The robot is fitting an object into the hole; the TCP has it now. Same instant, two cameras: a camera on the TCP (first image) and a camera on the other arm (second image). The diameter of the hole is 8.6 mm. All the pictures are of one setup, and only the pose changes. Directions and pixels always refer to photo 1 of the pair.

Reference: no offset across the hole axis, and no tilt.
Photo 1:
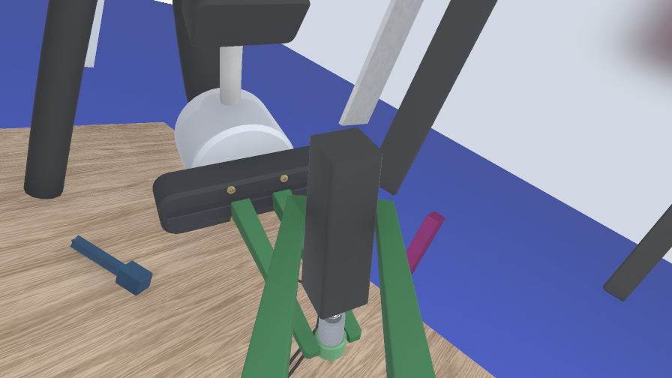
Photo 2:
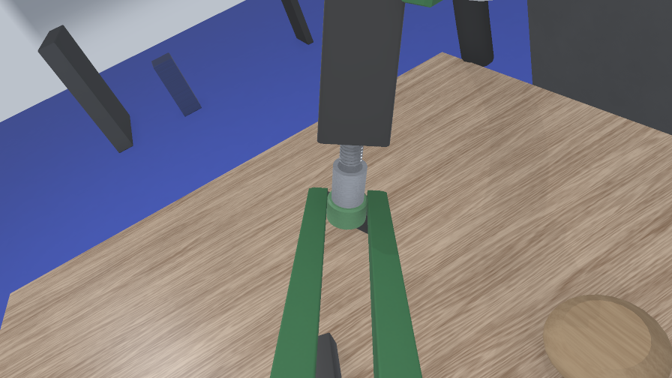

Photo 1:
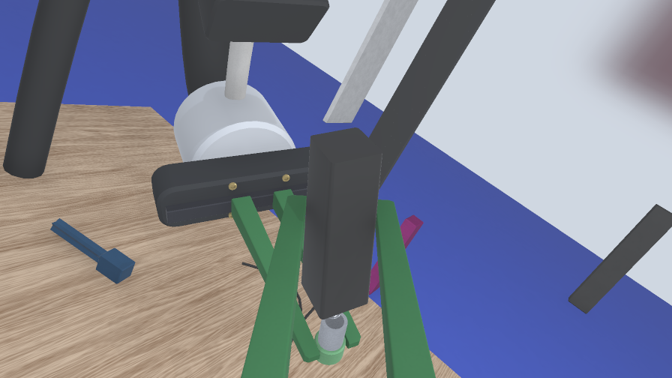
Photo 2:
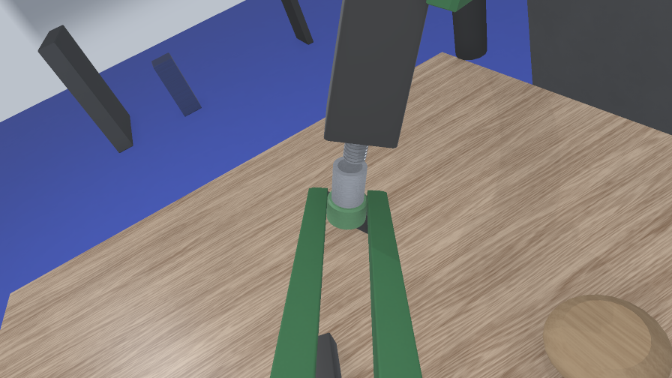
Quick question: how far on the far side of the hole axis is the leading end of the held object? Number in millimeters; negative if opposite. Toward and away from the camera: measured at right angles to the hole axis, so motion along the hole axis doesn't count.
0.7

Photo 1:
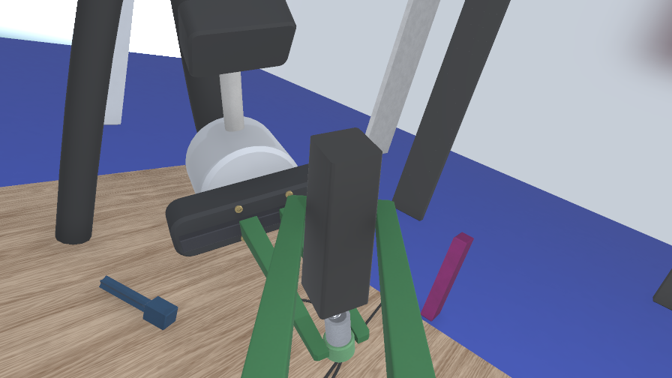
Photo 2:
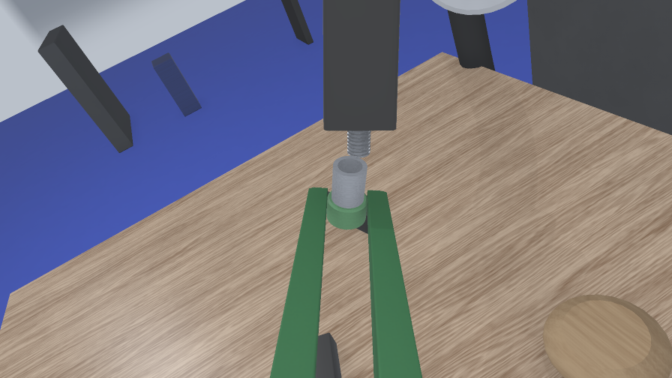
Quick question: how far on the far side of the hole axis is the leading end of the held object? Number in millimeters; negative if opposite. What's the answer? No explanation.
-2.2
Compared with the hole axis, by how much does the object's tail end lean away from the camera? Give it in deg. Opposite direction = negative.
-5

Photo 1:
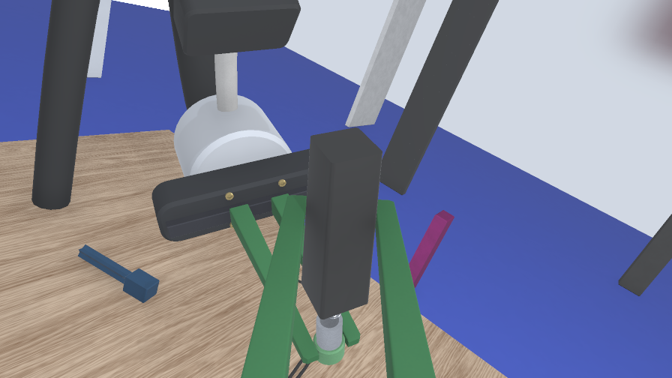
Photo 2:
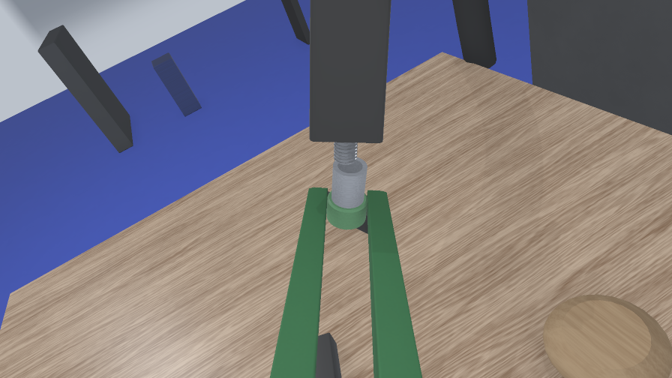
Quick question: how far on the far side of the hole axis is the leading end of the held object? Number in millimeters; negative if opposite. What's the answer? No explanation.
1.5
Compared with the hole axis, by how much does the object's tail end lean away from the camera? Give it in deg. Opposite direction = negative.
0

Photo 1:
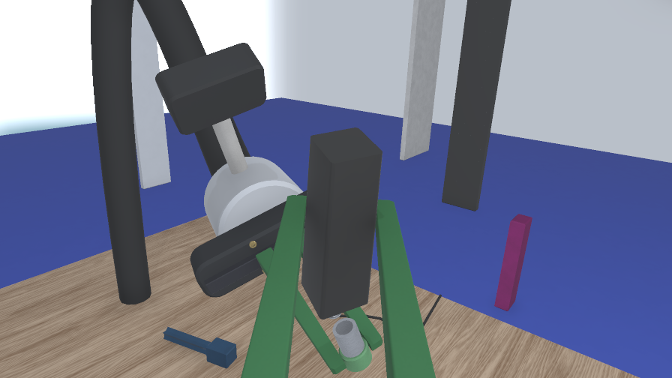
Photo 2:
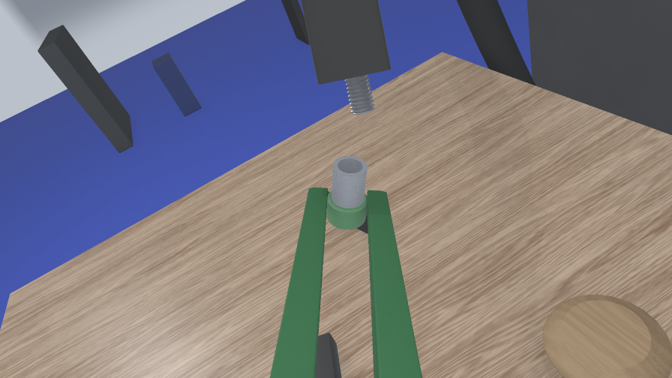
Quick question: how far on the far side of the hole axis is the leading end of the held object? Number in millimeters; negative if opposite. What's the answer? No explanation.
-6.3
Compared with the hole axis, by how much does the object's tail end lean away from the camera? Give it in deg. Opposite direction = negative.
-12

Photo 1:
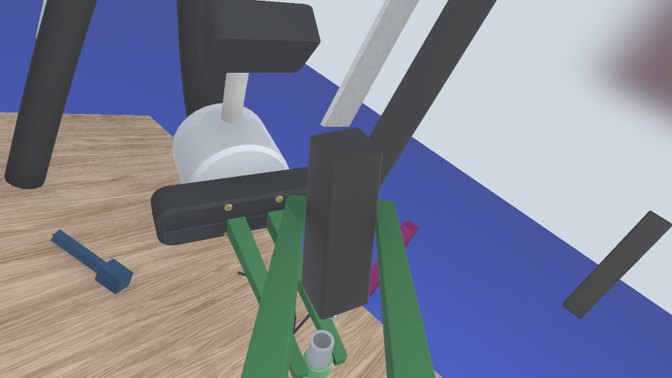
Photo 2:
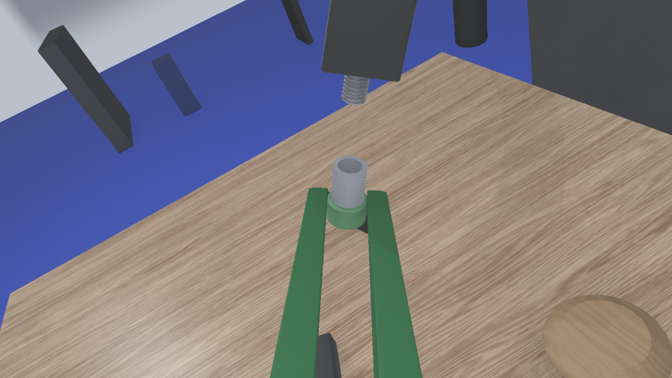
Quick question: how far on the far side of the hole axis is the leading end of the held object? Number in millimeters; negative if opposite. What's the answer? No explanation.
-1.6
